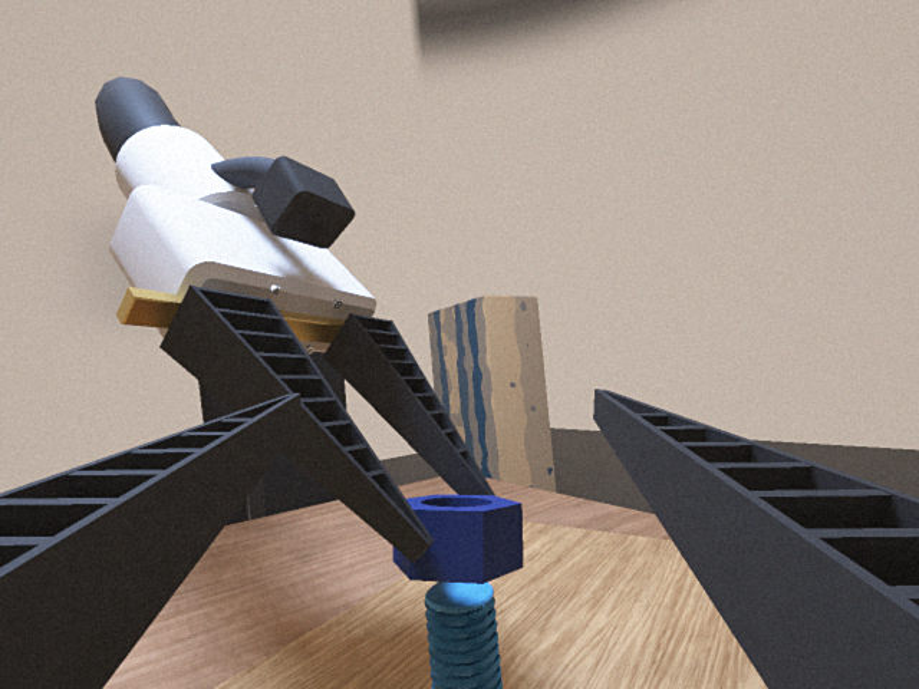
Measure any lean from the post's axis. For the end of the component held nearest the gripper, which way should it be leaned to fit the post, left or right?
left
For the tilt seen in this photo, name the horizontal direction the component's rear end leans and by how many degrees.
Right, 5°
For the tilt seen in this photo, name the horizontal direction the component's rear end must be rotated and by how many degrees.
Left, 5°
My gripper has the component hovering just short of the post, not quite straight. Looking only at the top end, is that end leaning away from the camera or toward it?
Away from the camera.
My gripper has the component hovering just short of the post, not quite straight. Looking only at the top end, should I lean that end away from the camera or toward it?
Toward the camera.
